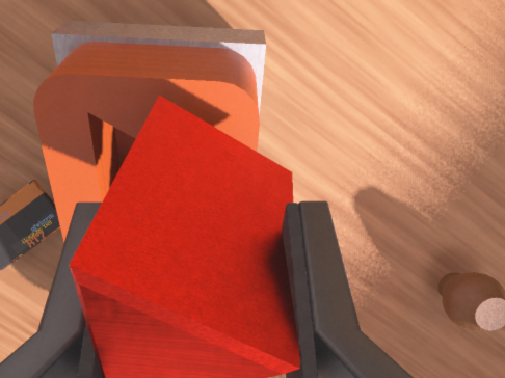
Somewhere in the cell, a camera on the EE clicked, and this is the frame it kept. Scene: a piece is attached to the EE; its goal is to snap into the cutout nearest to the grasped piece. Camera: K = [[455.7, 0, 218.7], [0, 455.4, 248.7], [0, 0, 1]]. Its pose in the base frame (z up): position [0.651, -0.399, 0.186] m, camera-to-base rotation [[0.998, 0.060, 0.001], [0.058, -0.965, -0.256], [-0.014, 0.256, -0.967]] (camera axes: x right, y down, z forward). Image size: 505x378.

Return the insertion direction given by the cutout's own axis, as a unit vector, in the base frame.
[0.00, 0.42, -0.91]
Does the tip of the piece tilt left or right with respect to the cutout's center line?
right
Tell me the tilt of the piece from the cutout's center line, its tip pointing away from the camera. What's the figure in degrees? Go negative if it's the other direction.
-1
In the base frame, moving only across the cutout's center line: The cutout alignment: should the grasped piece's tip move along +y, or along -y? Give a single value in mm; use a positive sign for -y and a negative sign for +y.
11.1
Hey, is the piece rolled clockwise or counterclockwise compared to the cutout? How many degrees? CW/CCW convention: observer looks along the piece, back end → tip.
counterclockwise, 3°
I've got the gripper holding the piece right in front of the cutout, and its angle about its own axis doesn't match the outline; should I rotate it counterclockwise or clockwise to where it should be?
Rotate it 3° clockwise.
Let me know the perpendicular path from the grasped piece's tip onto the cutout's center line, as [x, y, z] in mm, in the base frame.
[-19.1, -11.1, -5.1]
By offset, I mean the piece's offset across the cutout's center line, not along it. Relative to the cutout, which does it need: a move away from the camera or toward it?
away
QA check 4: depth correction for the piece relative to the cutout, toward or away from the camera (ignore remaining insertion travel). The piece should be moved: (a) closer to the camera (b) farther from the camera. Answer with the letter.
b
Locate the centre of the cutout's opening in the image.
[138, 181]
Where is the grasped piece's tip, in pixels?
[208, 165]
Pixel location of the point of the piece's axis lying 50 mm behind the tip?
[168, 329]
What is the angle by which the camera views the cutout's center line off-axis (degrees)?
33°
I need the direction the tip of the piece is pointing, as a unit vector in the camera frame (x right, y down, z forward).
[0.10, -0.64, 0.76]
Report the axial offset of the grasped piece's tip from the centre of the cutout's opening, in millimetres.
10.9 mm
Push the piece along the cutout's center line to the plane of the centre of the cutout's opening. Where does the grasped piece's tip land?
[210, 144]
